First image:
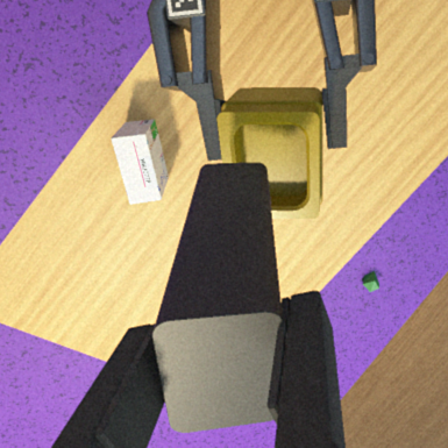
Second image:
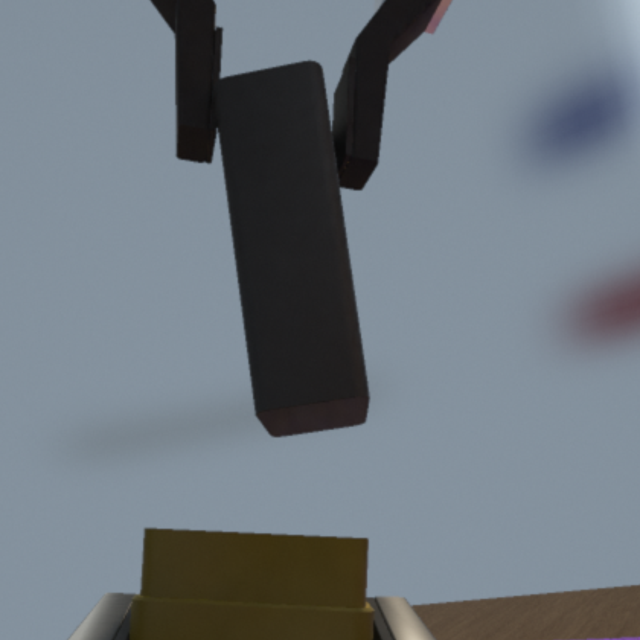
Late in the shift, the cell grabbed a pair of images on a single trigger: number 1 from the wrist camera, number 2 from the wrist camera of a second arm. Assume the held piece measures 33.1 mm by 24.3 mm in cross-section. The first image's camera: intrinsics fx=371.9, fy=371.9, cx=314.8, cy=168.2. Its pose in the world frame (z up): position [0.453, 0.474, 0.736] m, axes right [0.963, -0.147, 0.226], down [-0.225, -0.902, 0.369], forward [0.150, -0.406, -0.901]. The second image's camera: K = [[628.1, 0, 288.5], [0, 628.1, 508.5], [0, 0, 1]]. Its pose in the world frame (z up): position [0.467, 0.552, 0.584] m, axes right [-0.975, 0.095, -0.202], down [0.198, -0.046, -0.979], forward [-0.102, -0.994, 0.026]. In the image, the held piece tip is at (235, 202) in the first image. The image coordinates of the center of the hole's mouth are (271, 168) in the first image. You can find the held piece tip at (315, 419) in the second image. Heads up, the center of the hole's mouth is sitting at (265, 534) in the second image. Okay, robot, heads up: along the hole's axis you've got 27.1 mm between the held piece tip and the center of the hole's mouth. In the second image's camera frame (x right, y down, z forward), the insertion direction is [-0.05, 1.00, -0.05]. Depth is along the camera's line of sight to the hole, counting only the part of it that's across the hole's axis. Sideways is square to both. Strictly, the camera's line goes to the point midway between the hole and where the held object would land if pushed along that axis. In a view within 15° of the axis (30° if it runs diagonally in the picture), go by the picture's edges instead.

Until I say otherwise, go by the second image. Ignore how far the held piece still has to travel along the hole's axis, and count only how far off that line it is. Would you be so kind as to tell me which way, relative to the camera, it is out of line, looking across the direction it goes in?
Away from the camera

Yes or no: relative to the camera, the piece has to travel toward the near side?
Yes

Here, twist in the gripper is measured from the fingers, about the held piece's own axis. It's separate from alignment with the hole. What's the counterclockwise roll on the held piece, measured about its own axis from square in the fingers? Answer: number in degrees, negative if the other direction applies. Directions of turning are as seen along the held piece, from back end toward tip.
-18

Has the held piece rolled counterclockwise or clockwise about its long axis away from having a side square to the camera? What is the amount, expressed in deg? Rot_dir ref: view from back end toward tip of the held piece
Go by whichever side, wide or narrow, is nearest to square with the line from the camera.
clockwise, 1 degree

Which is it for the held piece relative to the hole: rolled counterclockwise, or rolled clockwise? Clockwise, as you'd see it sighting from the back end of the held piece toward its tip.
clockwise

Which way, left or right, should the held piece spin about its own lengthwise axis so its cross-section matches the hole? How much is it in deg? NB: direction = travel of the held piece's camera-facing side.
right, 3 degrees

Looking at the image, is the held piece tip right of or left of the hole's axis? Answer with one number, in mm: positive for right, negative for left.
10.1

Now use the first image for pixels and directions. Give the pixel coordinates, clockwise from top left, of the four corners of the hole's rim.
(231, 125), (305, 125), (307, 208), (240, 208)

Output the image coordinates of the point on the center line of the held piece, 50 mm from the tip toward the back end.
(229, 297)

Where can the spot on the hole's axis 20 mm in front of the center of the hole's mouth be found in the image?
(264, 189)

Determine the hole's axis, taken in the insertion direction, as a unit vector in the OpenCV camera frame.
[0.02, -0.41, 0.91]

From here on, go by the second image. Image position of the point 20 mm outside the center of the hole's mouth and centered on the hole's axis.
(269, 446)

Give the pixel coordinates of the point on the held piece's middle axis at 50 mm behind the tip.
(286, 210)

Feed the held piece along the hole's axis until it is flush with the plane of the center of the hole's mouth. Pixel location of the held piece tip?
(310, 536)

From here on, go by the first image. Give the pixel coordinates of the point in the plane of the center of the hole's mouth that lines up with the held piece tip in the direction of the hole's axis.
(248, 172)

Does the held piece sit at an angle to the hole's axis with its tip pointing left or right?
left

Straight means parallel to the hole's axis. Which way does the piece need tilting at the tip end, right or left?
Right
